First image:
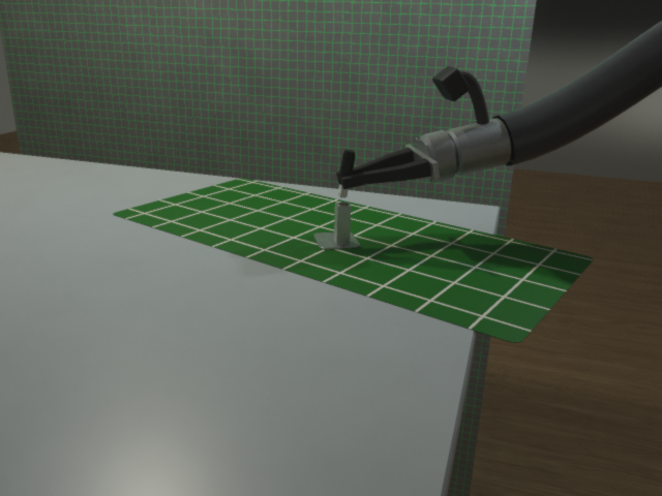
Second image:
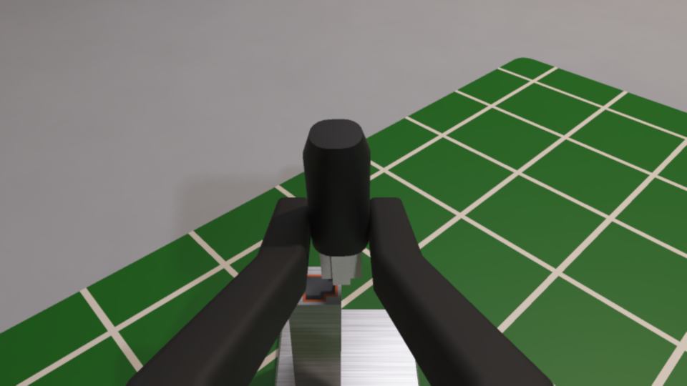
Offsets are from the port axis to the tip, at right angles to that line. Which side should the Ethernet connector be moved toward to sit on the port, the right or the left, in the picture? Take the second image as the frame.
left
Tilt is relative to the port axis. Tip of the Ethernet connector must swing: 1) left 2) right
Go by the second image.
1
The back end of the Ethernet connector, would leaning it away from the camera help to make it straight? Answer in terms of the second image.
Yes
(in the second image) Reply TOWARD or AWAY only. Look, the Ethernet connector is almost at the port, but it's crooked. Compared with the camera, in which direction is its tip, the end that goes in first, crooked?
AWAY
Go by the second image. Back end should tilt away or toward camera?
away
